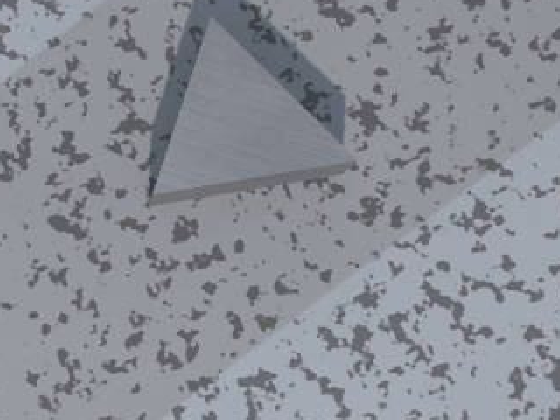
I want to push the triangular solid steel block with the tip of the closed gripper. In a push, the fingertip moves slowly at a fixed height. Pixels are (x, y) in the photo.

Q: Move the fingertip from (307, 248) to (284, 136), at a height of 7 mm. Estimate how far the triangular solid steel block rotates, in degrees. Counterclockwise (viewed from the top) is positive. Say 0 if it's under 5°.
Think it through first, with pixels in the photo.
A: In the photo, it goes mostly up.
The center of mass is at (235, 131).
The push's line passes right of the center of mass.
Pushing up, right of the center of mass, turns it counterclockwise.
Answer: 33
